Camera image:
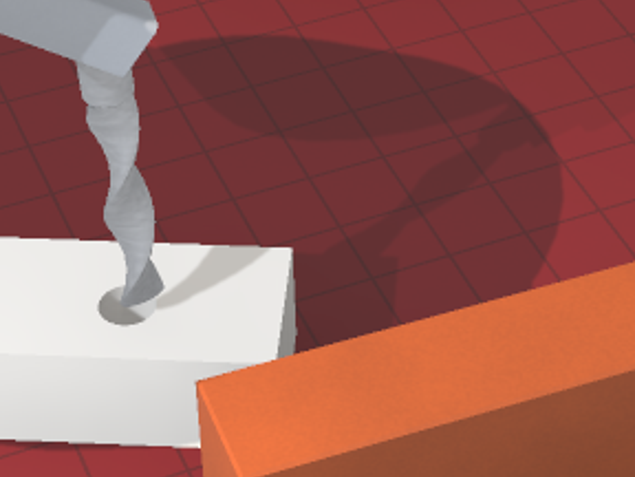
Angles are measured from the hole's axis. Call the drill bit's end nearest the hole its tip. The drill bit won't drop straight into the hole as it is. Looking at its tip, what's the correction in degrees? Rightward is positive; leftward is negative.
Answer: -3°
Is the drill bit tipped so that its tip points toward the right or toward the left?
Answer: Its tip points toward the right.
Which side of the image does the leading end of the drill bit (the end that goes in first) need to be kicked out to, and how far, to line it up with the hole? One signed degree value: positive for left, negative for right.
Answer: 3°
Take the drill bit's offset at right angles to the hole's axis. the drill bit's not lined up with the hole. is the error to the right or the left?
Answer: to the right
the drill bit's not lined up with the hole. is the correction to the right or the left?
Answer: to the left
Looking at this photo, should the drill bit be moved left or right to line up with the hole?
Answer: It should be moved left.
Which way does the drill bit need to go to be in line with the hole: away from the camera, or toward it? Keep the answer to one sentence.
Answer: It needs to go away from the camera.
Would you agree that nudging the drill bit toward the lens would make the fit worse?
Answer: Yes
